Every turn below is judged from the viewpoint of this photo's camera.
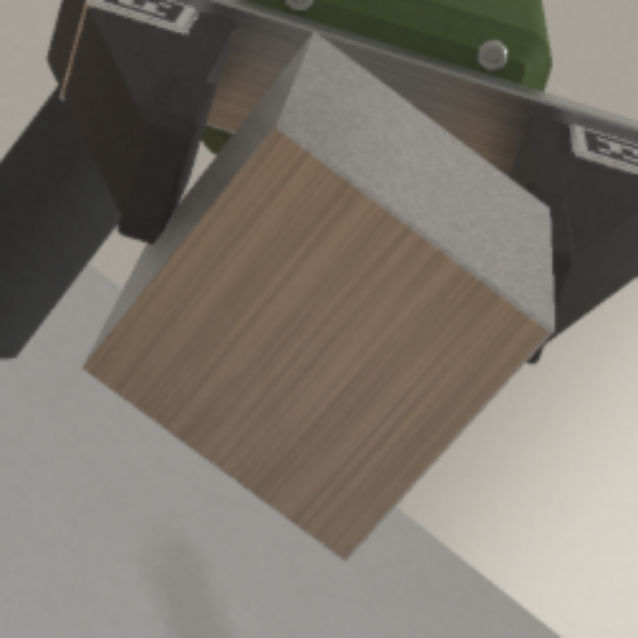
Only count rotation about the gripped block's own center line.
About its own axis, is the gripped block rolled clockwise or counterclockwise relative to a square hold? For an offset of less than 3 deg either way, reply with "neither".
clockwise

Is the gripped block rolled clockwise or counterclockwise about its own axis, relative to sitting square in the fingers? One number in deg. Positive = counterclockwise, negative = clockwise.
-20
